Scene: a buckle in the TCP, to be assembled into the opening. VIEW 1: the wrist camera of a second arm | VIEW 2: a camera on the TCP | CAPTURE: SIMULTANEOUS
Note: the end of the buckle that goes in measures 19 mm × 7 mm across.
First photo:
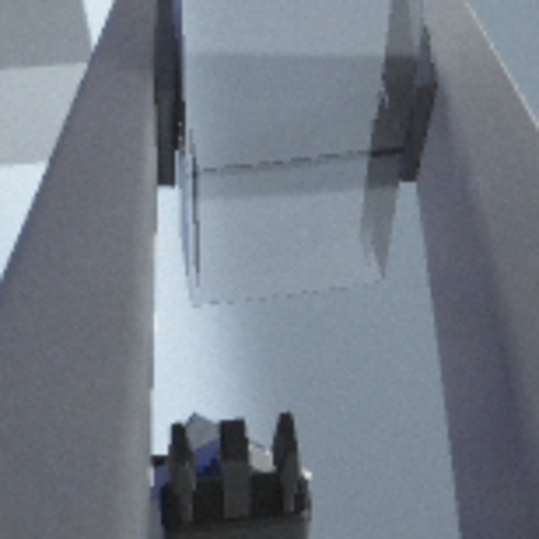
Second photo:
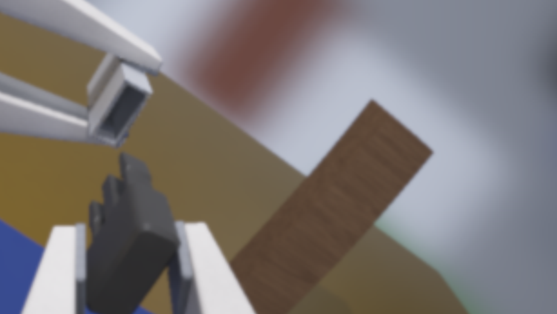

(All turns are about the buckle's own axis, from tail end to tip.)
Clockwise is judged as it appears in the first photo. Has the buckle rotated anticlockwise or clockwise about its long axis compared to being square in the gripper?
Anticlockwise
